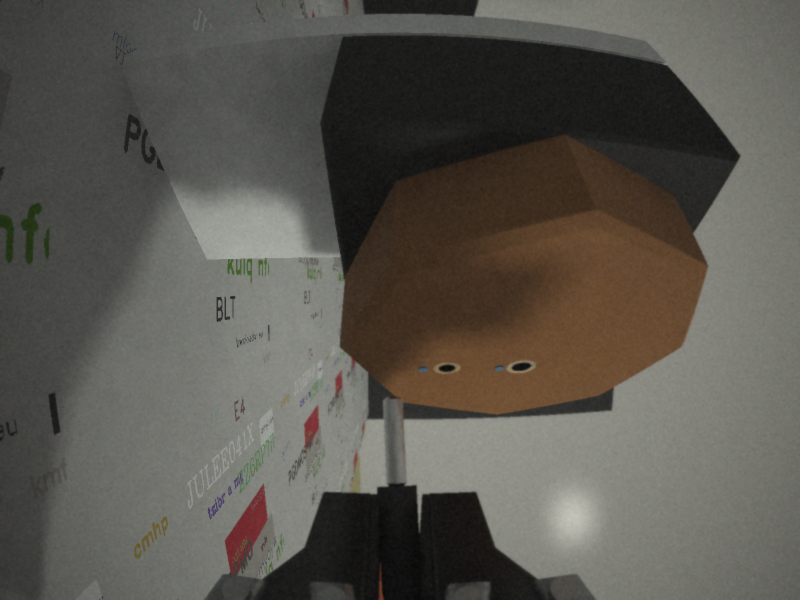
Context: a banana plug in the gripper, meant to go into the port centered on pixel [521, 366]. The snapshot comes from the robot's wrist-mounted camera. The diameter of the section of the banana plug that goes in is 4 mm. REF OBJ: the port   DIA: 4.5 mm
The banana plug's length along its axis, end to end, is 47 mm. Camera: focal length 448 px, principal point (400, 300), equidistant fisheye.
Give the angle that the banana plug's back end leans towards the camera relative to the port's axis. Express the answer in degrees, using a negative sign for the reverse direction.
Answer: -12

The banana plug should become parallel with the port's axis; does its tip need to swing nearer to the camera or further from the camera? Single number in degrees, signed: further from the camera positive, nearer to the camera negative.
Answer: +12

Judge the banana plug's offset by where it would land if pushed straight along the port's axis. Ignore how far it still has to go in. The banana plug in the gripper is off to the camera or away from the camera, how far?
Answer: To the camera, 6 mm.

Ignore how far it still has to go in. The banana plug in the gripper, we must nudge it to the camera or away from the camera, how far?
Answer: Away from the camera, 6 mm.

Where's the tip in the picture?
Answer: (392, 397)

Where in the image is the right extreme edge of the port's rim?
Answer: (531, 365)

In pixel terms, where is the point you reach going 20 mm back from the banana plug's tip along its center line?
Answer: (397, 496)

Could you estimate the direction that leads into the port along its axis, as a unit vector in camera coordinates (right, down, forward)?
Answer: [0.00, -0.83, 0.56]

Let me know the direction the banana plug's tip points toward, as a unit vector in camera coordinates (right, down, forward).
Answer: [-0.05, -0.92, 0.38]

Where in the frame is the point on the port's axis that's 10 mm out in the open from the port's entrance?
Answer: (526, 409)

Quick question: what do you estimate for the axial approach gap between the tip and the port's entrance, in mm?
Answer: 8

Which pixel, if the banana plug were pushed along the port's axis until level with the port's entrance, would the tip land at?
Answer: (393, 364)

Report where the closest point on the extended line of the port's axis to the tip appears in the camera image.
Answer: (525, 398)

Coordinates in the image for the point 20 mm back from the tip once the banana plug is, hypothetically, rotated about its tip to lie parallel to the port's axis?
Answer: (392, 495)
